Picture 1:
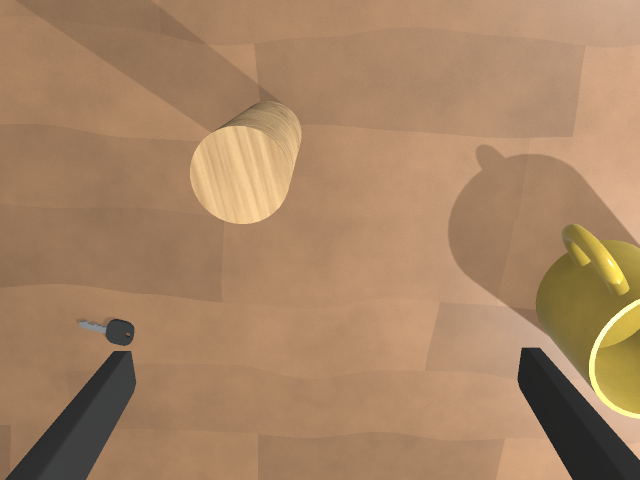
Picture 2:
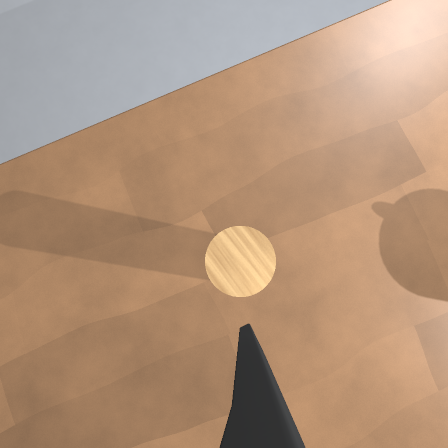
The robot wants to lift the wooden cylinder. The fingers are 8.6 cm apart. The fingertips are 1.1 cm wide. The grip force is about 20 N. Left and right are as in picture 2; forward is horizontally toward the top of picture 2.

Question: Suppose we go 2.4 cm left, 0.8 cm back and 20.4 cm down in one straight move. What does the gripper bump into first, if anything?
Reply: Nothing
